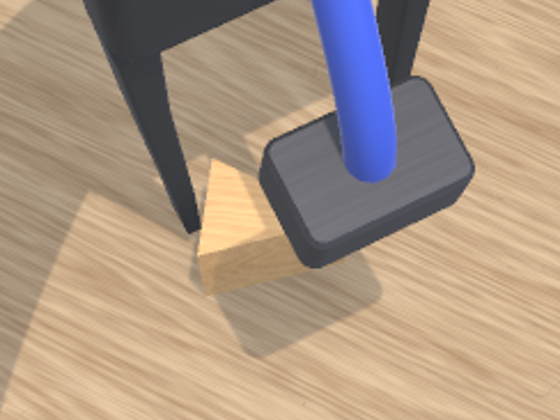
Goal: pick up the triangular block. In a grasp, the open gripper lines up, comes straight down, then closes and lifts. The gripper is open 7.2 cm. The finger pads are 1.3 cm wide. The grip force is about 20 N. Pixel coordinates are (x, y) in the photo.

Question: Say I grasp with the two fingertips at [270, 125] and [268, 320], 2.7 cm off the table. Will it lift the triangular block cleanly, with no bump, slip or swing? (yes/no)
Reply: yes
